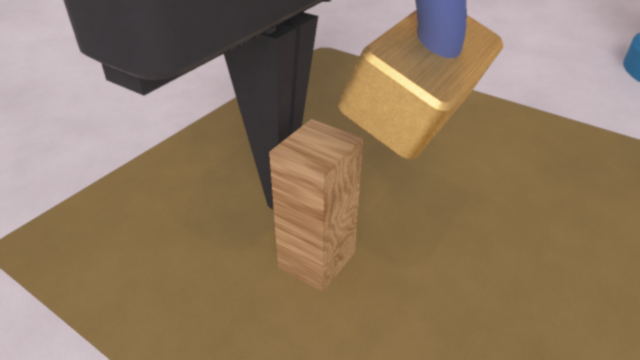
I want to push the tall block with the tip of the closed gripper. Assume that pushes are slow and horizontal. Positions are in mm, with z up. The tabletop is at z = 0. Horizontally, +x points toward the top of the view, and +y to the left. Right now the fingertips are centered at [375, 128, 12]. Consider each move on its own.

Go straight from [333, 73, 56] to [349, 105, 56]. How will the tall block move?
It starts to tip over.

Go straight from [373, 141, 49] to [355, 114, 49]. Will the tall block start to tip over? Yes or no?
Yes
